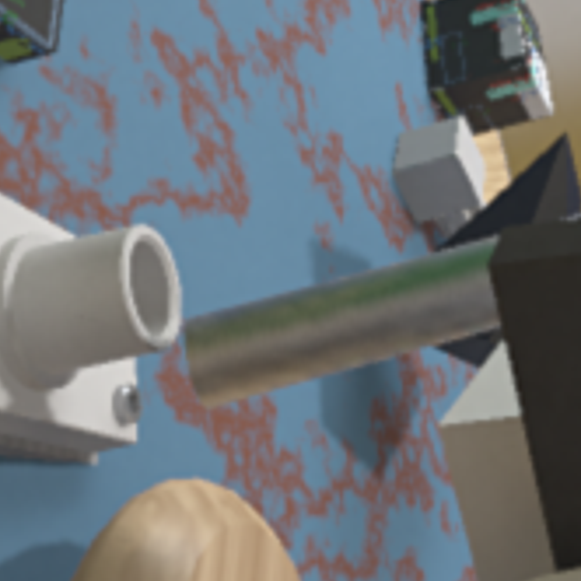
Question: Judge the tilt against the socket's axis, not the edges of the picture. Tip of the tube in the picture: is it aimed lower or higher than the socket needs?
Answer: lower
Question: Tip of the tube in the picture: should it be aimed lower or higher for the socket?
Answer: higher
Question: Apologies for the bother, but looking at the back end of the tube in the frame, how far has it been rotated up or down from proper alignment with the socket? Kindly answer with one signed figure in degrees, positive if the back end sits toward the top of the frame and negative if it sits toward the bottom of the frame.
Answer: +3°
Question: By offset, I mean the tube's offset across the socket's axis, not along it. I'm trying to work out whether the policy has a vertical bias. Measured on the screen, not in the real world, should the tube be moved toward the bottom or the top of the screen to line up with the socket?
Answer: Top
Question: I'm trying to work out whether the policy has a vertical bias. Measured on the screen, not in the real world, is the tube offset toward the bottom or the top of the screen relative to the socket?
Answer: Bottom
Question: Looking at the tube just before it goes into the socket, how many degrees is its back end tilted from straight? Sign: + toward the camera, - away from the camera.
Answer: -7°
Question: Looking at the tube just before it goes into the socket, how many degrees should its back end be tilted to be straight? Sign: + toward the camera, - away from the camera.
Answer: +7°
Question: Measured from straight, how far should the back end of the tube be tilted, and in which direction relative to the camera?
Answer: 7°, toward the camera
